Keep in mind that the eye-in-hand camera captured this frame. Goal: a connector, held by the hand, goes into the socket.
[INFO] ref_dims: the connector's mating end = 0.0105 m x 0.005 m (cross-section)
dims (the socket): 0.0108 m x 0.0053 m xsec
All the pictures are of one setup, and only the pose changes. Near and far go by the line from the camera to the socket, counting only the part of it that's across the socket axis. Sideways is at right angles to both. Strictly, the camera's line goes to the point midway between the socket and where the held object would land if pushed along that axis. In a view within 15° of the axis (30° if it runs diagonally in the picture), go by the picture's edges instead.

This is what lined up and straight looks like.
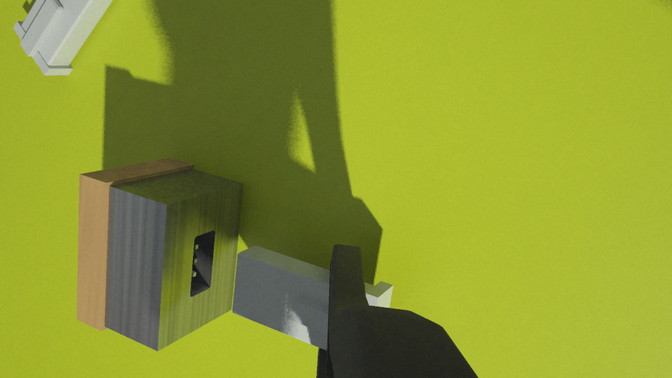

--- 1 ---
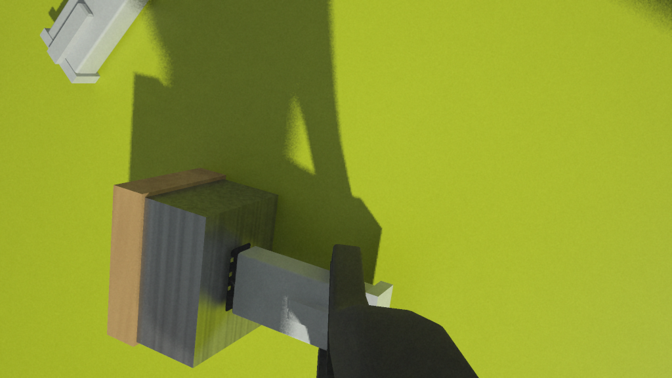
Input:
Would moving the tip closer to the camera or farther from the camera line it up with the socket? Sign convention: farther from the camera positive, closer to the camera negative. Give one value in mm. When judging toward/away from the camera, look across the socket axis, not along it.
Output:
0.1

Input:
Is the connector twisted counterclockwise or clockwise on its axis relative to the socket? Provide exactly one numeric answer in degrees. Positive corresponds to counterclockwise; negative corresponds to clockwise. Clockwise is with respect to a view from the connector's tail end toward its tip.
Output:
0

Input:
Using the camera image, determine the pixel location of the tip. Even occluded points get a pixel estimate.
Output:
[243, 279]

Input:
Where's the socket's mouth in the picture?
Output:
[238, 276]

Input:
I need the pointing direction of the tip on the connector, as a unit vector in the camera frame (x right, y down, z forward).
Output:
[-0.88, -0.24, 0.42]

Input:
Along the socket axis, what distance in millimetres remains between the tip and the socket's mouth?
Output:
1.1 mm

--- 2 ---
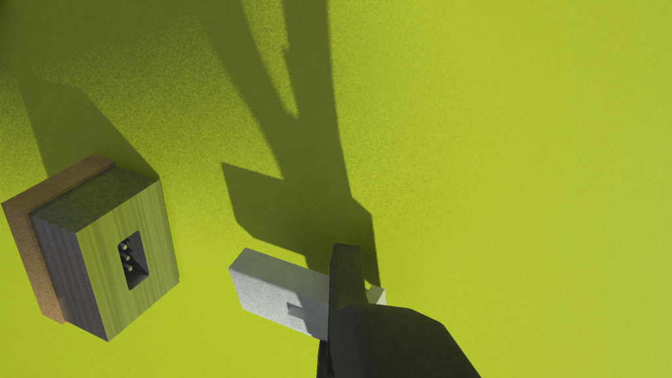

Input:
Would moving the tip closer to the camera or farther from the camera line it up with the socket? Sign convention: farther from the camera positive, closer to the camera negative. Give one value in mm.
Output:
4.0

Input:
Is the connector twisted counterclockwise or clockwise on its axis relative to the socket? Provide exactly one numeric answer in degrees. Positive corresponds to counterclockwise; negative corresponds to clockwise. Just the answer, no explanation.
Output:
12

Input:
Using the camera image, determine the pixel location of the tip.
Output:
[243, 278]

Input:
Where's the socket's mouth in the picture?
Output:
[134, 260]

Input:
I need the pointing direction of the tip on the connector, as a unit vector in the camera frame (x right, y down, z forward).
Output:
[-0.88, -0.24, 0.41]

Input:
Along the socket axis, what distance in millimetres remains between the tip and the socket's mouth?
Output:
25.2 mm

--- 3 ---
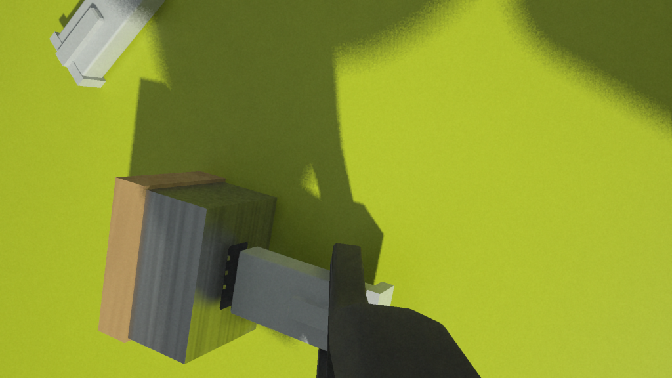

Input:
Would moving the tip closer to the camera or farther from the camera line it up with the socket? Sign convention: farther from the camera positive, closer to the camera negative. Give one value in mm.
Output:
-0.1

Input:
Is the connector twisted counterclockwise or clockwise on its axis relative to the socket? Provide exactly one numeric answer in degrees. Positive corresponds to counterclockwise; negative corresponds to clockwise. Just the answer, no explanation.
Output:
0

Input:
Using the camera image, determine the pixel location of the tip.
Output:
[243, 279]

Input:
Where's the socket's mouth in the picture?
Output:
[233, 275]

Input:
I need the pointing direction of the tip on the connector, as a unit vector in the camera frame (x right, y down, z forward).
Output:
[-0.88, -0.24, 0.42]

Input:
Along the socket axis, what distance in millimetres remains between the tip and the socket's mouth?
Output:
1.8 mm

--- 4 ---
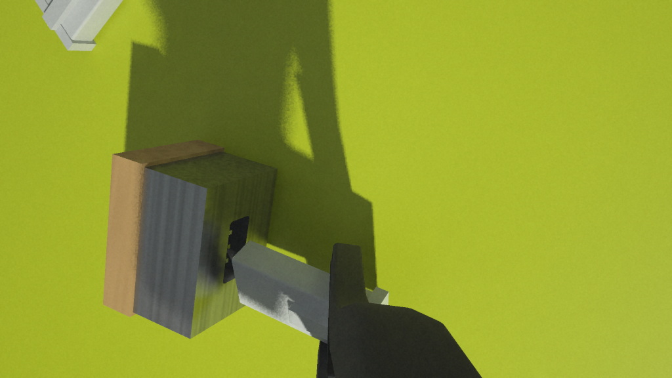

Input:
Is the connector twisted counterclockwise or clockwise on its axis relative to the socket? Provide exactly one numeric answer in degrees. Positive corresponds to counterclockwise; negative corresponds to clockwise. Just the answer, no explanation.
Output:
26

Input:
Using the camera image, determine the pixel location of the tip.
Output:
[244, 271]

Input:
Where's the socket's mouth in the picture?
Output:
[236, 249]

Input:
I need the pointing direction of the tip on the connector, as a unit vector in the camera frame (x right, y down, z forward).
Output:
[-0.87, -0.31, 0.39]

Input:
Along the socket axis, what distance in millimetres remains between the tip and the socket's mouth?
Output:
2.6 mm

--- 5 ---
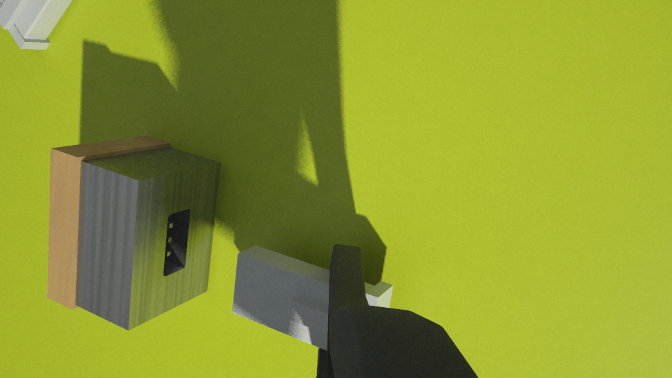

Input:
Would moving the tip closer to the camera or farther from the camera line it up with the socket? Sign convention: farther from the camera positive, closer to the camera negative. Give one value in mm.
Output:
-3.9

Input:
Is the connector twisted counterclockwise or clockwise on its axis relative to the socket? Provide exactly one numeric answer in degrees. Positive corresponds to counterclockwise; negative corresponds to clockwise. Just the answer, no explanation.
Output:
0

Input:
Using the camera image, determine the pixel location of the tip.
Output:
[243, 278]

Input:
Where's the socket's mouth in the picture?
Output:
[176, 242]

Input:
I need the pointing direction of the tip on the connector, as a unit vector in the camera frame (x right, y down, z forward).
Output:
[-0.88, -0.24, 0.41]

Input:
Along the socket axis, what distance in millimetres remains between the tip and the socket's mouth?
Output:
11.8 mm

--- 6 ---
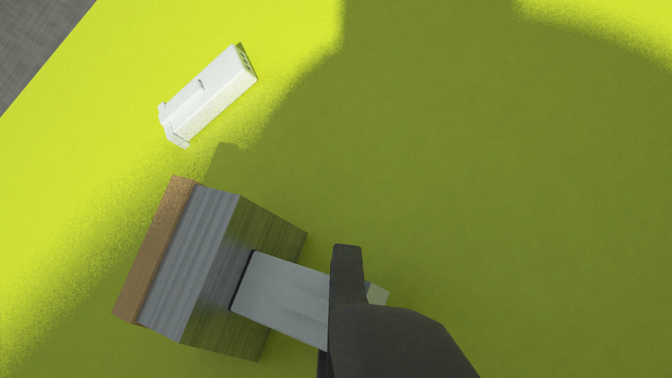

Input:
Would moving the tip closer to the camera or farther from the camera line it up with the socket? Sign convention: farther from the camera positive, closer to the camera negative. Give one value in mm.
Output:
-0.1

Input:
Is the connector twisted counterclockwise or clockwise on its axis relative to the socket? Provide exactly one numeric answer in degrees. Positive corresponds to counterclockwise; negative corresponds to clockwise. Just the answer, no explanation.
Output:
0

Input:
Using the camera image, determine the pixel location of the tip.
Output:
[251, 283]

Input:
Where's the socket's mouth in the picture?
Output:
[249, 282]

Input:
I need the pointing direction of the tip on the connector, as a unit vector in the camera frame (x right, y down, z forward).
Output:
[-0.77, -0.17, 0.62]

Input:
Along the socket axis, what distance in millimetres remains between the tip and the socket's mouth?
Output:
0.2 mm

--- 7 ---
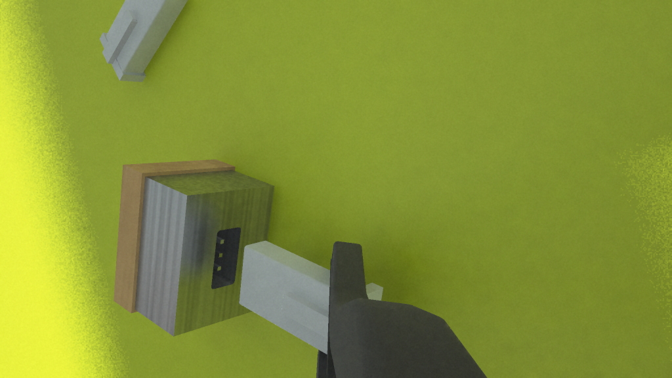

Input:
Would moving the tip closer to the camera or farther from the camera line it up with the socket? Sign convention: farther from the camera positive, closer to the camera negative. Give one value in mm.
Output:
0.1

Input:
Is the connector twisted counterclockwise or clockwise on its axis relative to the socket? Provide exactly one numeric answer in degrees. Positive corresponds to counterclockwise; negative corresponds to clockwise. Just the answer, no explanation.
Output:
2

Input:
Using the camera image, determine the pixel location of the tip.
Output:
[252, 271]

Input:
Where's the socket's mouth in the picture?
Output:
[226, 258]

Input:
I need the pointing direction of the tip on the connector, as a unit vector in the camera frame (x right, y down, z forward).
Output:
[-0.75, -0.27, 0.60]

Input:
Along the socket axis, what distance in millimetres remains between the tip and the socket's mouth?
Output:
6.8 mm
